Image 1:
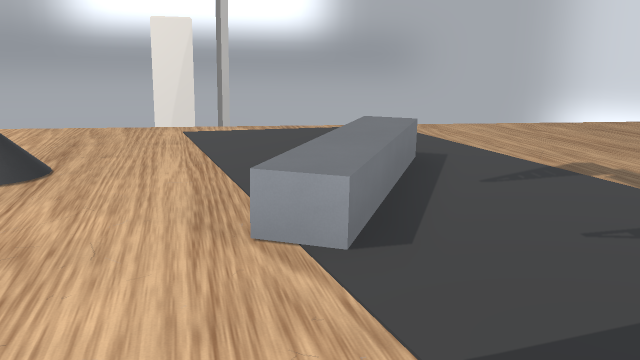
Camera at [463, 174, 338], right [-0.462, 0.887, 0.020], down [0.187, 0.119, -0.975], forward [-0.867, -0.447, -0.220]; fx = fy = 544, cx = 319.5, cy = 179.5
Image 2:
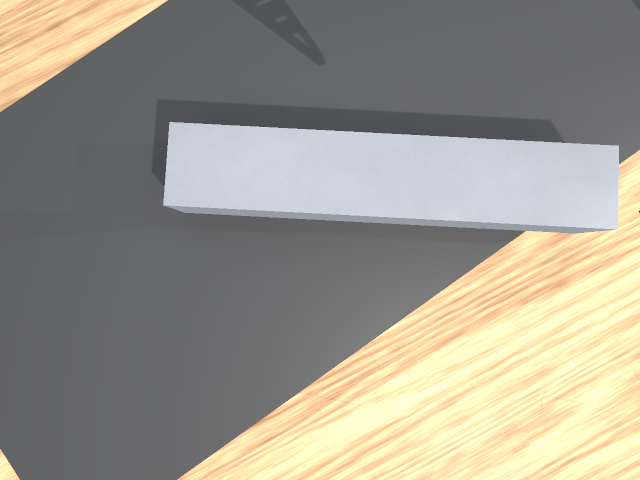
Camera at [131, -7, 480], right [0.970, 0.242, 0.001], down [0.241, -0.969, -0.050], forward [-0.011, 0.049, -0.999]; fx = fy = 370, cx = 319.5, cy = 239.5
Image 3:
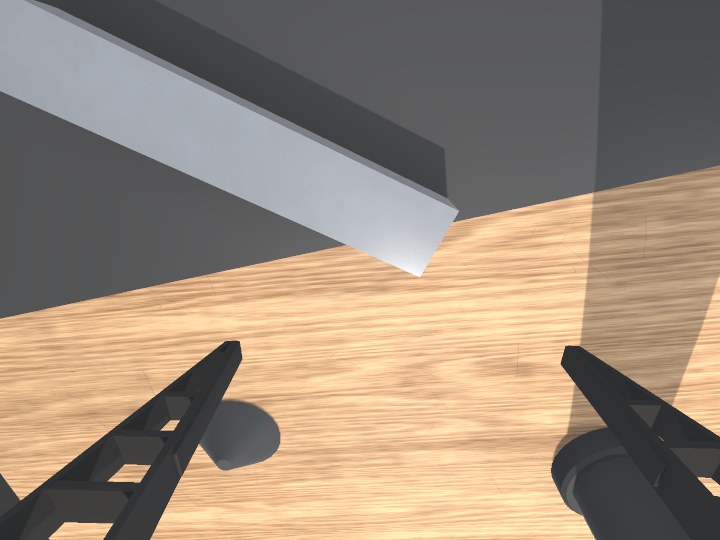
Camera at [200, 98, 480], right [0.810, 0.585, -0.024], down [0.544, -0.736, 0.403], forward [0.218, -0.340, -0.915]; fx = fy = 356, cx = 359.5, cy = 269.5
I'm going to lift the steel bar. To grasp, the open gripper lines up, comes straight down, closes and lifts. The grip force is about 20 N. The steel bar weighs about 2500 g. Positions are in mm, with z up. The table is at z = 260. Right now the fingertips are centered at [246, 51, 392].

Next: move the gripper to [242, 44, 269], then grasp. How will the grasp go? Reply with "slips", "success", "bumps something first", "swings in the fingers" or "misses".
slips

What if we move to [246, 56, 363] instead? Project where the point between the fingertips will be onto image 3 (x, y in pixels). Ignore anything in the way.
[403, 294]

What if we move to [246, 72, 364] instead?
[432, 263]

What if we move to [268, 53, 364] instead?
[443, 330]

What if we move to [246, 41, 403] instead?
[382, 400]

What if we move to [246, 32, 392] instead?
[363, 390]

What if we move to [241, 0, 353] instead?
[313, 368]

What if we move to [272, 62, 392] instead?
[489, 369]

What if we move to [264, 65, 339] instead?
[443, 275]
